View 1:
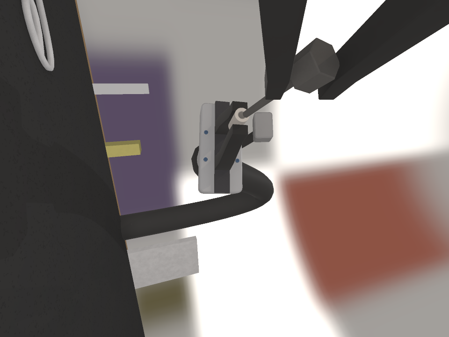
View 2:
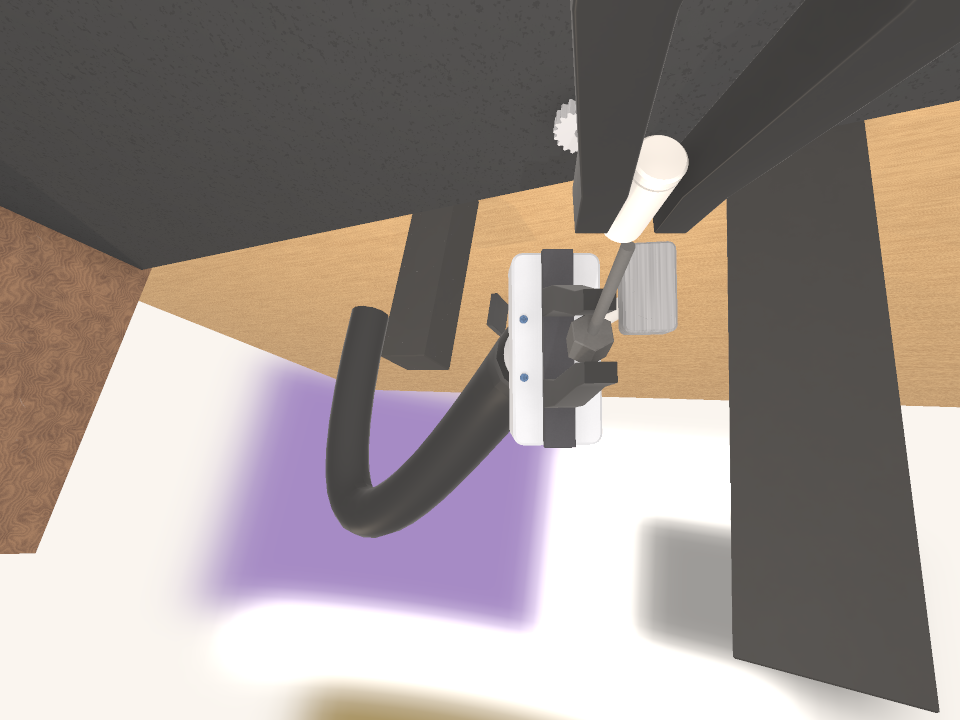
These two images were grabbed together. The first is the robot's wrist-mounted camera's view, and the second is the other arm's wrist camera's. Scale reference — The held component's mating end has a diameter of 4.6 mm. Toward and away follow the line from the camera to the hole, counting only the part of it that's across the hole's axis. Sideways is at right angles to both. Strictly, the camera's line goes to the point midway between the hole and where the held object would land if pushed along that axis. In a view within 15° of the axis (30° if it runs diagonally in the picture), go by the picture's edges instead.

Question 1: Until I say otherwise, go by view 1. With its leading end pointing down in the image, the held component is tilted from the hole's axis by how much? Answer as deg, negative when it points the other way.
0

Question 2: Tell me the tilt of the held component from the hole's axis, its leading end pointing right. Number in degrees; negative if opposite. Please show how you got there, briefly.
Leading end at (245, 114)
50 mm back along its center line: (299, 76)
If it were straight, that would be at (275, 70)
The difference has a component of 26.2 px right
At about 1.97 px/mm, that's 26.2 / 1.97 = 13.3 mm
Its tail end leans asin(13.3 / 50) = 15° that way, so its leading end points left
=> -15

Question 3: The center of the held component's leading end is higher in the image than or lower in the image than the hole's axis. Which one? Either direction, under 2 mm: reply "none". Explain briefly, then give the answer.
Leading end at (245, 114), hole at (242, 114)
Gap along the axis ≈ 19.0 mm
Pushed straight in, it lands at (238, 124)
Its miss has a component of 10.0 px down in the image
Scale that way ≈ 1.2 px/mm
Offset = 10.0 / 1.2 = 8.3 mm
=> lower
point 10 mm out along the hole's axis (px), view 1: (245, 109)
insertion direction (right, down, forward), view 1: [-0.19, 0.17, 0.97]
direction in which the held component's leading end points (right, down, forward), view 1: [-0.44, 0.14, 0.89]
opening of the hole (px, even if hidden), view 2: (621, 222)
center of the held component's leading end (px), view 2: (628, 245)
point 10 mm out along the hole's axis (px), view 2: (610, 240)
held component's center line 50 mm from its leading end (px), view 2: (593, 330)
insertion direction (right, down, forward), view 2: [0.01, -0.22, -0.98]
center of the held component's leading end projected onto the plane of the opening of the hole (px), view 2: (651, 213)

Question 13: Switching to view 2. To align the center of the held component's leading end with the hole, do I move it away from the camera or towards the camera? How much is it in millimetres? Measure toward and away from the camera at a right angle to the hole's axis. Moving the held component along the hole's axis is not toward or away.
towards, 7.1 mm

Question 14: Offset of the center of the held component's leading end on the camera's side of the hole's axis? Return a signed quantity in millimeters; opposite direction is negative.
-7.1

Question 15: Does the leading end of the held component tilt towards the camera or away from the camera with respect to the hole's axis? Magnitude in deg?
away, 13°

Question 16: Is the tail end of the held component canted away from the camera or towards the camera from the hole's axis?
towards
